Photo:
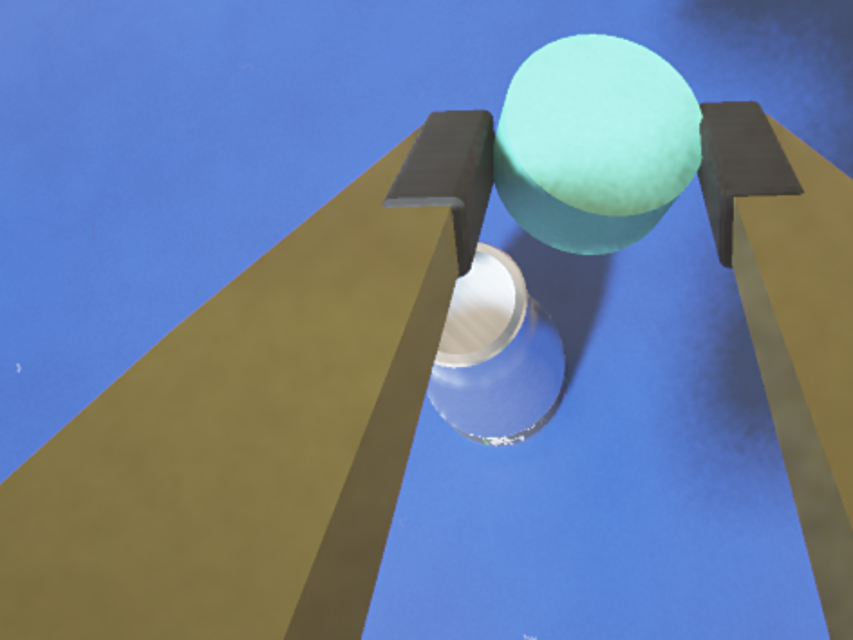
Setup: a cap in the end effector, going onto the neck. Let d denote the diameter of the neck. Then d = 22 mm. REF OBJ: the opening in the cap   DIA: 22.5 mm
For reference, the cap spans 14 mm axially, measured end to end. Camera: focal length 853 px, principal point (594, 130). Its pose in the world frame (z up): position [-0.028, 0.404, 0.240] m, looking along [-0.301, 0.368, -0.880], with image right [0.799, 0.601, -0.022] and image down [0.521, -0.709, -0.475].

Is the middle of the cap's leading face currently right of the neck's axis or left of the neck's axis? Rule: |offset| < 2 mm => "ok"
right
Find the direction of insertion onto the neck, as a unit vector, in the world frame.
[0.00, 0.00, -1.00]
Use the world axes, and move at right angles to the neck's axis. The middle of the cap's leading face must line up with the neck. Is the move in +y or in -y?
-y
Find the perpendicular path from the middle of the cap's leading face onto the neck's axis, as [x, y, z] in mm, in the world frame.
[-12.4, -19.3, 0.0]
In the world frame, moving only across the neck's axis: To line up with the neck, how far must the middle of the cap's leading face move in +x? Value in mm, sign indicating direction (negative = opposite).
-12.4
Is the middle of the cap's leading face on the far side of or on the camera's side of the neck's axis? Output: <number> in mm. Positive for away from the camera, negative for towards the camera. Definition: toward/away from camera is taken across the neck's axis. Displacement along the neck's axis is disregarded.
1.3
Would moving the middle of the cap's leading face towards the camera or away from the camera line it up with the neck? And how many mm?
towards, 1.3 mm
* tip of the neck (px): (461, 300)
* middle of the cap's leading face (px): (583, 167)
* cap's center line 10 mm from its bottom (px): (600, 133)
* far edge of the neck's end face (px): (447, 244)
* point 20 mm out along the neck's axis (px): (439, 259)
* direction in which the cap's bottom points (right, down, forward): [-0.23, 0.46, 0.86]
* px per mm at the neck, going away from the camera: 5.7
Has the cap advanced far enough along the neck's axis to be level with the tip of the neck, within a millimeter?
no
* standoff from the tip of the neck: 34.0 mm
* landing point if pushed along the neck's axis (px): (589, 254)
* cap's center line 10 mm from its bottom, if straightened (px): (580, 132)
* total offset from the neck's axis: 22.9 mm
